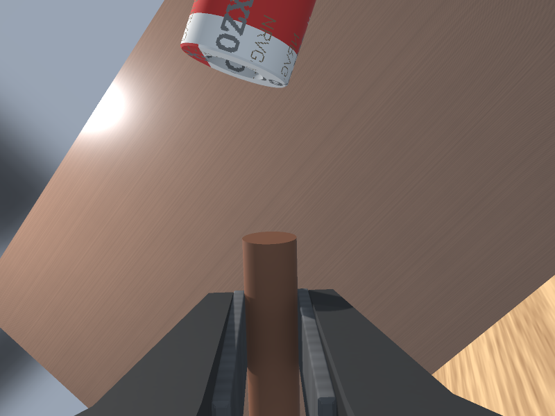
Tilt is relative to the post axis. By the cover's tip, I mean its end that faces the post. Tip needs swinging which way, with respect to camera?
Away from the camera.

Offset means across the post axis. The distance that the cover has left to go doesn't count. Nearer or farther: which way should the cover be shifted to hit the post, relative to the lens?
Nearer

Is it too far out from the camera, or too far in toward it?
Too far out from the camera, 1.8 mm.

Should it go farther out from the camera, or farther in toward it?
Farther in toward the camera, 1.8 mm.

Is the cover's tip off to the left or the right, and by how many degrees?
The left, 20.4°

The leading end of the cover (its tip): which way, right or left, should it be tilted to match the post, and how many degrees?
Right, 20.4°

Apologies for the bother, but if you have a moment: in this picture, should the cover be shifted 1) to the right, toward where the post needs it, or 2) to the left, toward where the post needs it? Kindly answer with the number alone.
1

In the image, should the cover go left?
No
